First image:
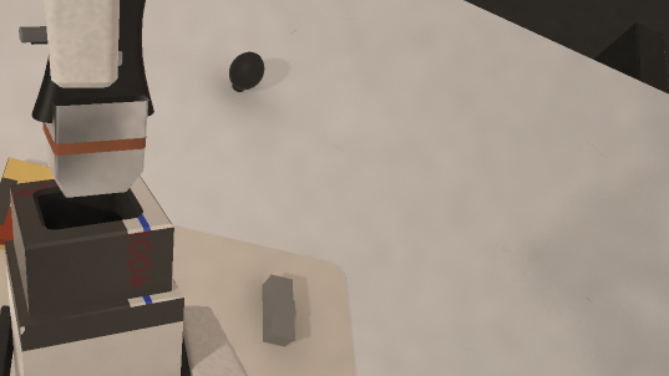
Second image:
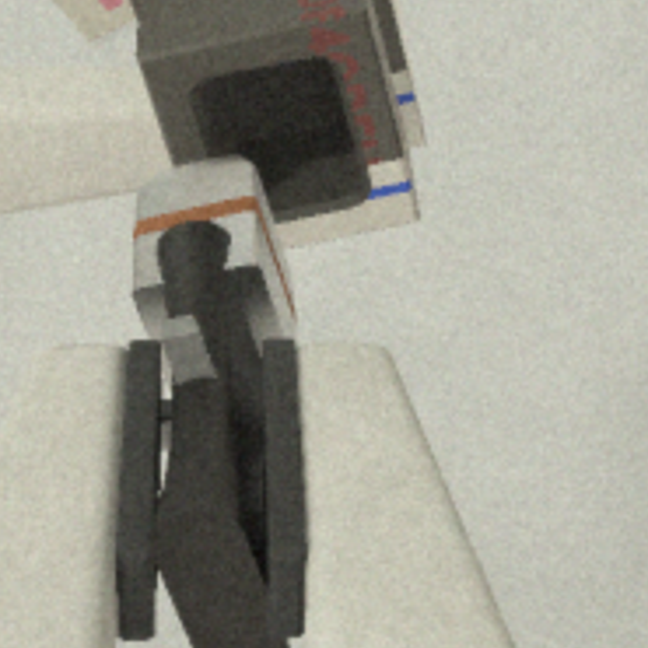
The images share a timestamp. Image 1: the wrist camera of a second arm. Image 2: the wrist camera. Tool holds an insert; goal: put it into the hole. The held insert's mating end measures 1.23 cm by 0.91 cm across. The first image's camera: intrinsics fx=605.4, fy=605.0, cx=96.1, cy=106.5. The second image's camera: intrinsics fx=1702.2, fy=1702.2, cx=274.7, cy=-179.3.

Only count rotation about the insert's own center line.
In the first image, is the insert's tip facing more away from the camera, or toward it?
away

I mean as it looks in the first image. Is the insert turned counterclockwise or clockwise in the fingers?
counterclockwise
